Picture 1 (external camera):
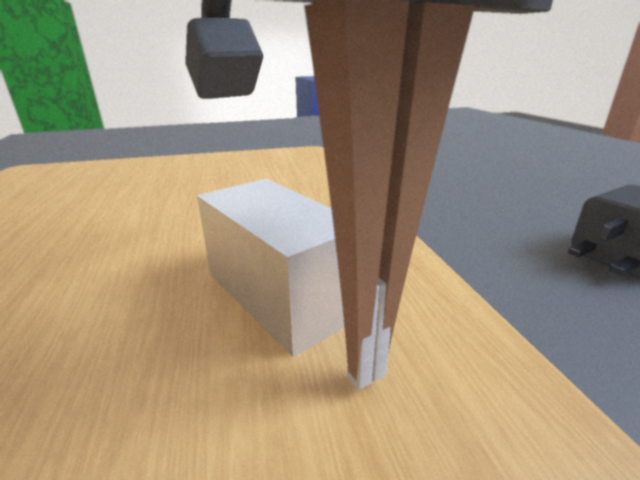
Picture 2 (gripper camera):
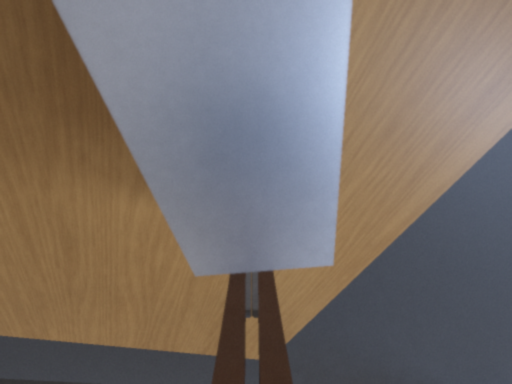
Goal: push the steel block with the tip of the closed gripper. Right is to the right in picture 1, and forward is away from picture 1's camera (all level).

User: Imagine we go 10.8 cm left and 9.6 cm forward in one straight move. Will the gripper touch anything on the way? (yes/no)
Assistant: yes
